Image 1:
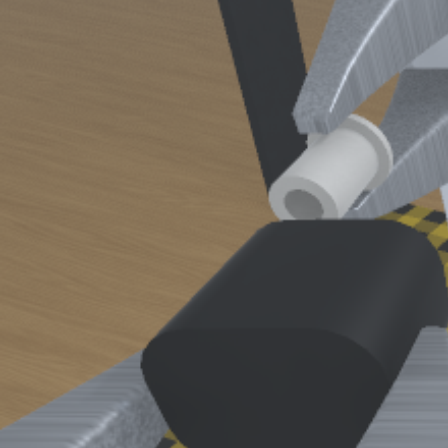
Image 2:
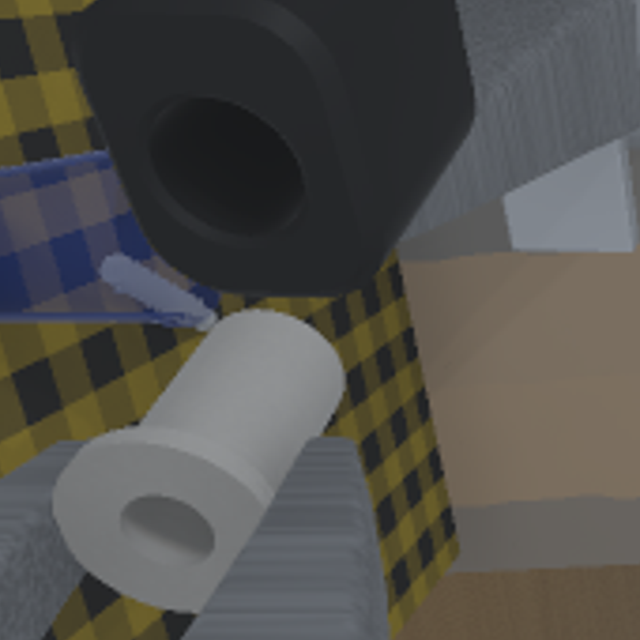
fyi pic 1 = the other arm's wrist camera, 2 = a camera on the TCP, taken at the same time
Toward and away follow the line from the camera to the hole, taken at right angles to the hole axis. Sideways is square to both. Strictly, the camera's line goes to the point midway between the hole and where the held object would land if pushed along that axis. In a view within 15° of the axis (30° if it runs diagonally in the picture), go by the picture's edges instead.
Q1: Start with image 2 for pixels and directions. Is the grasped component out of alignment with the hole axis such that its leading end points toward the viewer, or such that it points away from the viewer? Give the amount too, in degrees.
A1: Away, 6°
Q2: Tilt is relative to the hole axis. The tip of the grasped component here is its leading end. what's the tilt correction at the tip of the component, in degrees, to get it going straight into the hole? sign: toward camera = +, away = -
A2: +6°
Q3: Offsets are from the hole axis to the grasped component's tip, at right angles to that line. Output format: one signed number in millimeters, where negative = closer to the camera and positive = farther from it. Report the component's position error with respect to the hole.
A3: 2.6
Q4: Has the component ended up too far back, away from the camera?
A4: Yes
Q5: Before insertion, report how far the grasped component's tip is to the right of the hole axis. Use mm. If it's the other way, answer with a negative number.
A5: +13.7
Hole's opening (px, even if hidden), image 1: (350, 285)
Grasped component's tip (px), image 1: (303, 206)
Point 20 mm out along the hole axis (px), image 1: (386, 230)
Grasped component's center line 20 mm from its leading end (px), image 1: (347, 156)
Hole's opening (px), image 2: (222, 173)
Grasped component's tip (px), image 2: (274, 369)
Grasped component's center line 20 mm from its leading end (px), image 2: (182, 509)
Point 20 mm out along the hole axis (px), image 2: (113, 292)
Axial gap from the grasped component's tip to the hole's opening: 14.5 mm
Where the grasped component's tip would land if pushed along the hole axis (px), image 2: (336, 281)
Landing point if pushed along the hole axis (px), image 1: (268, 245)
